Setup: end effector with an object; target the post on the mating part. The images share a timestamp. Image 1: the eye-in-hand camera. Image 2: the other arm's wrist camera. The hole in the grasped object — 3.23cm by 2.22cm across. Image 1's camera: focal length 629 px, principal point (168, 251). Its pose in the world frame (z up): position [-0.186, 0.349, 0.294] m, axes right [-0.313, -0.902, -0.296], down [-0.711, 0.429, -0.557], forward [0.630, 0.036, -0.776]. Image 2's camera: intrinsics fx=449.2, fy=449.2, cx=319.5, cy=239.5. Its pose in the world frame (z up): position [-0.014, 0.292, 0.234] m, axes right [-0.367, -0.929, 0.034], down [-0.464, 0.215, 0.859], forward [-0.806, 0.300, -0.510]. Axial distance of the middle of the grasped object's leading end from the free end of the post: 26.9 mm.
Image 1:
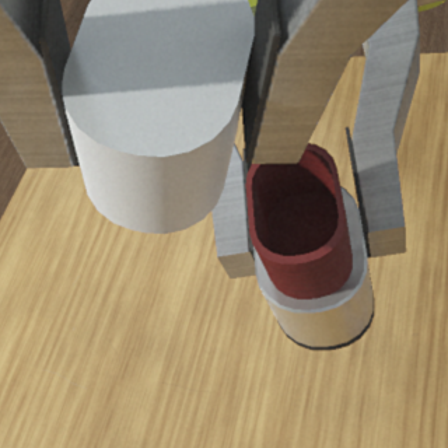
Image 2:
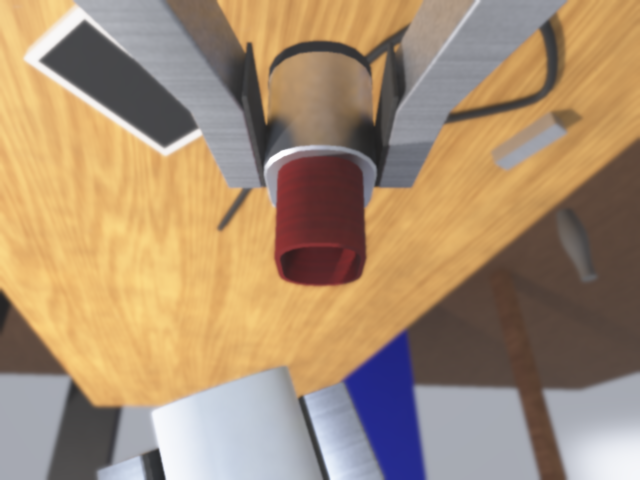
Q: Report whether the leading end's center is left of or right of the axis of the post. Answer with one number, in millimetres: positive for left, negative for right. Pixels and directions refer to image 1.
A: 19

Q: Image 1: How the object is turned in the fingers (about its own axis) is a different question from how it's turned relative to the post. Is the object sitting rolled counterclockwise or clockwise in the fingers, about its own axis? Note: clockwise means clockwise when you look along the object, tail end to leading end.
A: Clockwise

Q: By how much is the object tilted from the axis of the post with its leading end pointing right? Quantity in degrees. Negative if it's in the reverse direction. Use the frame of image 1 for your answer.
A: -17

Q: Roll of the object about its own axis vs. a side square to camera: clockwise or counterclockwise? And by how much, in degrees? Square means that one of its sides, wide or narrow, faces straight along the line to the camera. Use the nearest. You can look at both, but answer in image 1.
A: 15 degrees clockwise

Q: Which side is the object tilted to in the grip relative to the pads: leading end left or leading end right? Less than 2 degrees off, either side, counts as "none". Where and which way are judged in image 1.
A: none

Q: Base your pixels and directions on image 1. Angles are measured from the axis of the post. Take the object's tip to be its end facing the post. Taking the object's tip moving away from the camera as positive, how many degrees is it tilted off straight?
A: 10°

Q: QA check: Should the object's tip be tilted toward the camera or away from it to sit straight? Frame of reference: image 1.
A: The tip should be tilted 10° toward the camera.

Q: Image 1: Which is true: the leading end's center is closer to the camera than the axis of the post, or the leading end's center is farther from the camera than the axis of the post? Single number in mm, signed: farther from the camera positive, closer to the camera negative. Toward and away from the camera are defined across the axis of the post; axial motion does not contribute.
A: 7

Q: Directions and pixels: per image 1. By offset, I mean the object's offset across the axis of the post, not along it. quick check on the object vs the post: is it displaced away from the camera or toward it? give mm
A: away from the camera, 7 mm

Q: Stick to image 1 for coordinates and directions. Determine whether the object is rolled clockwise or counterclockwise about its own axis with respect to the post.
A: Clockwise

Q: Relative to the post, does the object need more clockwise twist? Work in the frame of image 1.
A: No.

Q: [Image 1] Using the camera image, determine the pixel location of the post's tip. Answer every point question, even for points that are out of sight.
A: (293, 200)

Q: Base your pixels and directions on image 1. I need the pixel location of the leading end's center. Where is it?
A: (162, 147)

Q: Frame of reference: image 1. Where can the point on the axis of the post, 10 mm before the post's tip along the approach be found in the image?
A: (285, 175)

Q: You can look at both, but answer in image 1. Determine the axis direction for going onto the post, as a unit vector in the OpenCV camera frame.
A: [0.33, 0.43, 0.84]

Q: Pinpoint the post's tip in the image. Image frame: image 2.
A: (320, 267)

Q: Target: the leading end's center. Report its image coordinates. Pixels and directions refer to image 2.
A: (220, 389)

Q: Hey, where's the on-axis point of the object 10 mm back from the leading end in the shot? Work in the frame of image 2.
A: (233, 439)

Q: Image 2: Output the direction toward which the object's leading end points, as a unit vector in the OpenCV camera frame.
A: [-0.33, -0.90, 0.28]

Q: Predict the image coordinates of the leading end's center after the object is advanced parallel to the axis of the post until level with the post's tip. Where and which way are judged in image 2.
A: (230, 266)

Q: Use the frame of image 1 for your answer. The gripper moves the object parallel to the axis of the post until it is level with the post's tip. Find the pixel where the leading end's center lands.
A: (202, 214)

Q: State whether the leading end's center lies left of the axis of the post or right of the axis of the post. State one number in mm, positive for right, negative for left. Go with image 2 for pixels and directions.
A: -21

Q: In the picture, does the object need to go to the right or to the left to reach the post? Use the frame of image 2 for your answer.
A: It needs to go to the right.
